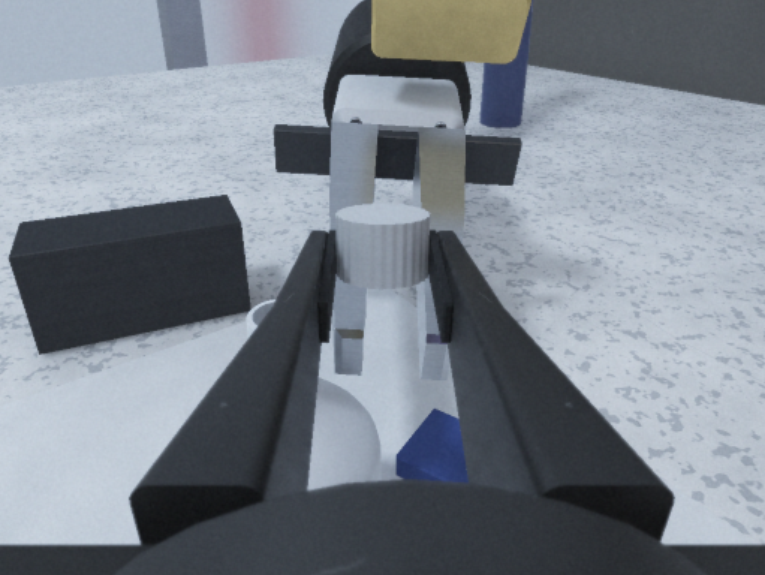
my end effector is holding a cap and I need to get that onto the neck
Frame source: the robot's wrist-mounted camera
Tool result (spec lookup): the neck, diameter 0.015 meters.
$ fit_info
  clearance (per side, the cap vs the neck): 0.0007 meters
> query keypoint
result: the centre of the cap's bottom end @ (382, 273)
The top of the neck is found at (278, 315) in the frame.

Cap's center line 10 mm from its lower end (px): (382, 230)
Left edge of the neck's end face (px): (246, 316)
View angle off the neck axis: 57°
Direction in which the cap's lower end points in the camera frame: [0.00, 0.96, 0.29]
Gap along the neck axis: 12 mm
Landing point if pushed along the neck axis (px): (381, 317)
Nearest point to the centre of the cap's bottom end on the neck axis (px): (274, 271)
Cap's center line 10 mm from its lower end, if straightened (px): (382, 233)

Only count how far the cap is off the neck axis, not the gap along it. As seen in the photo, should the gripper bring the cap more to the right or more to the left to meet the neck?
It should bring it more to the left.

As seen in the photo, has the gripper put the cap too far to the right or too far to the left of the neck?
It has put it too far to the right.

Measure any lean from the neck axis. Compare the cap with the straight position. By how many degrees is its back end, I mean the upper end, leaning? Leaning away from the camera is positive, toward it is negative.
+10°

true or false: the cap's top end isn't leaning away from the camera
false

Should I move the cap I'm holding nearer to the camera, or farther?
I should move it farther.

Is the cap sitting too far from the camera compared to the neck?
No
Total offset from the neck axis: 24 mm
